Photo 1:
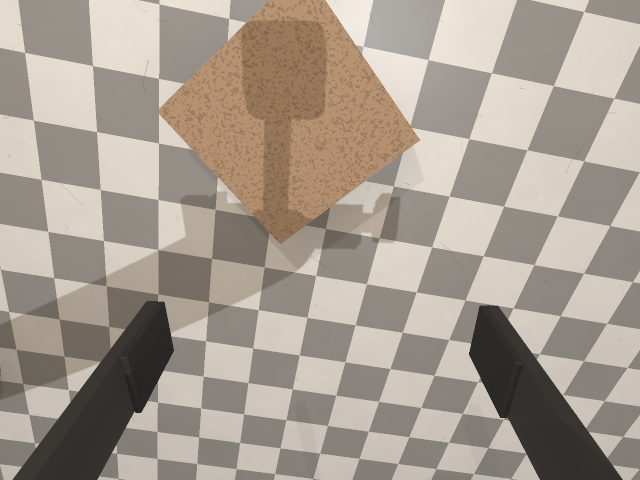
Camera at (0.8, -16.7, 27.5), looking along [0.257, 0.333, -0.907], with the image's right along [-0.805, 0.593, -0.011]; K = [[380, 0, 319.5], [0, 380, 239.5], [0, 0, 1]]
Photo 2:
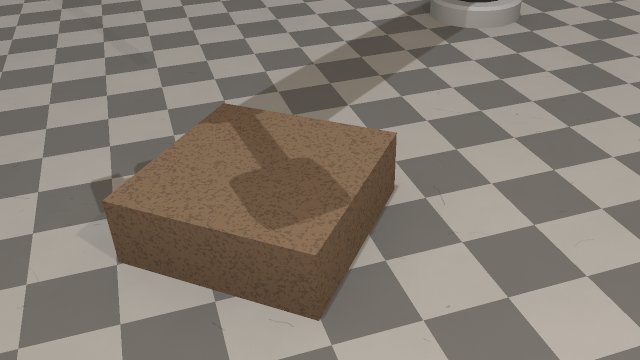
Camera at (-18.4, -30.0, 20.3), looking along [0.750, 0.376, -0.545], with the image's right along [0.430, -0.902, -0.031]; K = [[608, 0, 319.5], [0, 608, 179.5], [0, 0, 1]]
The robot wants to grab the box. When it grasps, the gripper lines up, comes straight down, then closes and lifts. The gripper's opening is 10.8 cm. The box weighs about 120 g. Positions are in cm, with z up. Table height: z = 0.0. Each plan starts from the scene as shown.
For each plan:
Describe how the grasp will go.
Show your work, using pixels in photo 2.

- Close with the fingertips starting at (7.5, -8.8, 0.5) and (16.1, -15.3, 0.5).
Open fingertips: (202, 165) and (351, 123)
Their height above the table: 0.5 cm
Way in: a finger hits the box at (197, 126).
Answer: A finger hits the box on the way in.

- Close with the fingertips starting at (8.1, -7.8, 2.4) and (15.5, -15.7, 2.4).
Open fingertips: (190, 132) and (352, 104)
Their height above the table: 2.4 cm
Way in: clear.
The fingers overlap it by 1.5 cm from their tips.
They meet a corner or a slope.
That's too steep for friction to hold.
Answer: It slips out as the fingers close.
